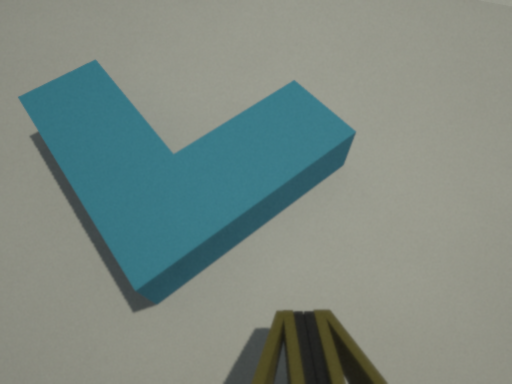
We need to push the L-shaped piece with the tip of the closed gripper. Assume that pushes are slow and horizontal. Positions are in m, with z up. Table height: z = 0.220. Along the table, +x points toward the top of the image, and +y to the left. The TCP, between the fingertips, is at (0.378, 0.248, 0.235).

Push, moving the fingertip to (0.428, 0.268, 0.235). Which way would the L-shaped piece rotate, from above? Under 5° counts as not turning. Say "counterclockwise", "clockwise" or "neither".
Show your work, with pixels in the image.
The push goes from (302, 320) to (230, 158).
In the image, it goes mostly up.
The center of mass is at (176, 165). Projected to the push's height, it's at (172, 157).
The push's line passes right of the center of mass.
Pushing up, right of the center of mass, turns it counterclockwise.
Answer: counterclockwise
